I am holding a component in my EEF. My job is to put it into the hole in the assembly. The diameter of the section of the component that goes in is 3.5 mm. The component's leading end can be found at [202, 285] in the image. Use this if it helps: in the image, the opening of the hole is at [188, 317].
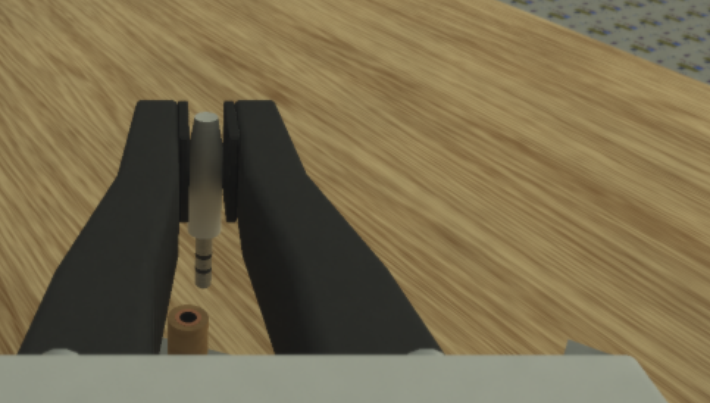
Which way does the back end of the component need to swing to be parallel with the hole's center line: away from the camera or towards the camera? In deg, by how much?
0°
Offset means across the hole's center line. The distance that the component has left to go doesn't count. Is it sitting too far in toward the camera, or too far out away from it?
Too far out away from it
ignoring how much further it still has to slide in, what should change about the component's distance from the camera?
make it closer
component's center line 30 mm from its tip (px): [205, 161]
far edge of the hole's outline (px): [188, 311]
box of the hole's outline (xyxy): [179, 311, 196, 323]
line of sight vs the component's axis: 53°
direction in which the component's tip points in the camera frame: [0.00, 0.90, 0.43]
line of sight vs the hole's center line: 51°
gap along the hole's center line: 0.77 cm
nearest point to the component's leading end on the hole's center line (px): [188, 288]
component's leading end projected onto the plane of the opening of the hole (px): [202, 314]
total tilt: 1°
